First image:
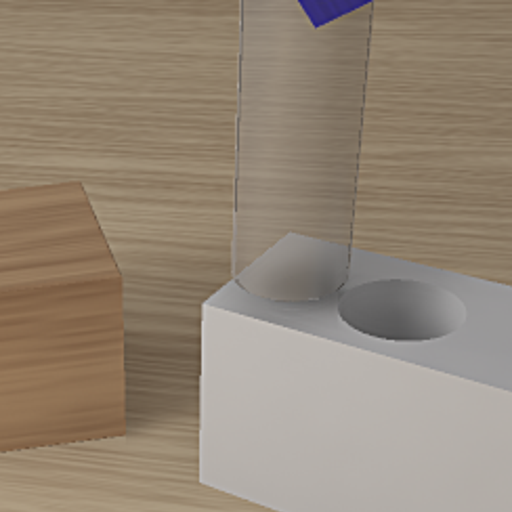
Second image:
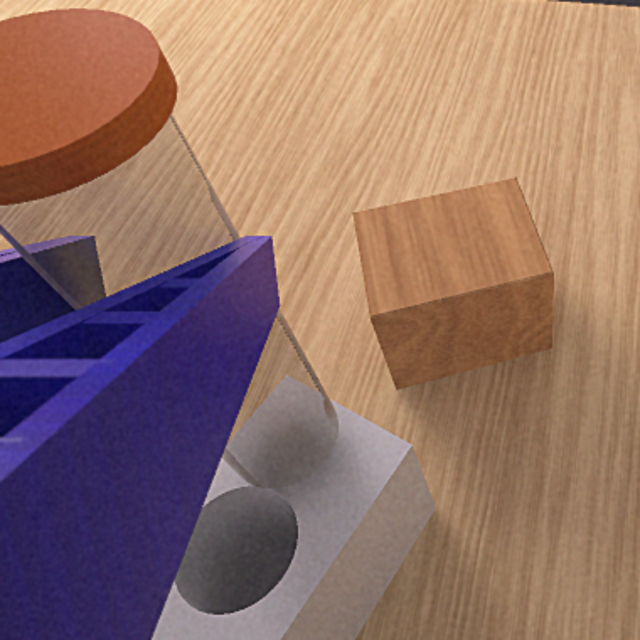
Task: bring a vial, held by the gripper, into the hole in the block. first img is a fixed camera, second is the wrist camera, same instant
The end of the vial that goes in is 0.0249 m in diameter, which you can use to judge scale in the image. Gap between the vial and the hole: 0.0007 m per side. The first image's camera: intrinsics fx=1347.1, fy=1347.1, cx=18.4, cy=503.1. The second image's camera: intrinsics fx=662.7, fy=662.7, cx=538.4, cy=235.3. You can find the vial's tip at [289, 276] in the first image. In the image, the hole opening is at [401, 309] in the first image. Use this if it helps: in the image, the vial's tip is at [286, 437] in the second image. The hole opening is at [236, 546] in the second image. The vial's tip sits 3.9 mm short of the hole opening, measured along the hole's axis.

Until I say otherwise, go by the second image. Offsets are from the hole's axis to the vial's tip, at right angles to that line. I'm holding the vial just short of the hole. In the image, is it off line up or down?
up

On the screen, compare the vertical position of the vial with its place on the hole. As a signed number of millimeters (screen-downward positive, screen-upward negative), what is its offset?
-23.3 mm
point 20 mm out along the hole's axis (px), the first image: [411, 221]
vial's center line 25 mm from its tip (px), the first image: [296, 166]
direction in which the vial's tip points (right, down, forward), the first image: [0.07, 0.79, 0.60]
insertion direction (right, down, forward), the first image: [0.07, 0.79, 0.60]
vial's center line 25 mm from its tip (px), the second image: [250, 389]
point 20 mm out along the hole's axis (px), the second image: [200, 519]
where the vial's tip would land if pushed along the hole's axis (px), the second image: [291, 443]
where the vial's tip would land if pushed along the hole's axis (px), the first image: [288, 292]
